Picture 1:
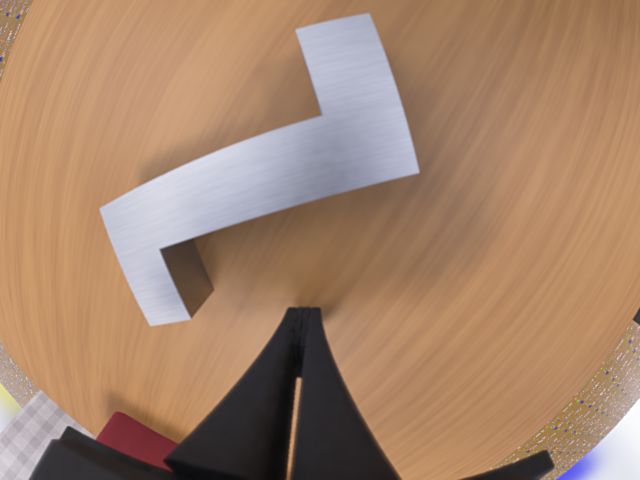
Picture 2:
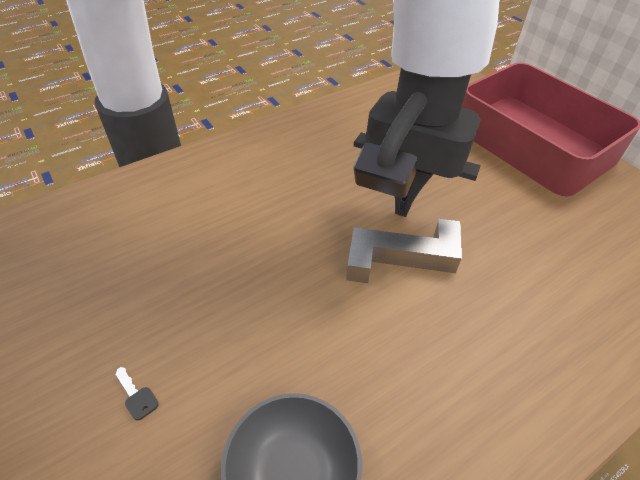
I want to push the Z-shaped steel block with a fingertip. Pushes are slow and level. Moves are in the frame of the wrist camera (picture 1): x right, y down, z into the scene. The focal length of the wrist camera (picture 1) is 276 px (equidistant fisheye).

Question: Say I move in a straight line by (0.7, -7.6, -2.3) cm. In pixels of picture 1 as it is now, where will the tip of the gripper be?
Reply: (323, 94)

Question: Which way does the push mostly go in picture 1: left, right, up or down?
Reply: up

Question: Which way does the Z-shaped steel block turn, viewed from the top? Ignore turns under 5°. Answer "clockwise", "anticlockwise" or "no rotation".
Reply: anticlockwise
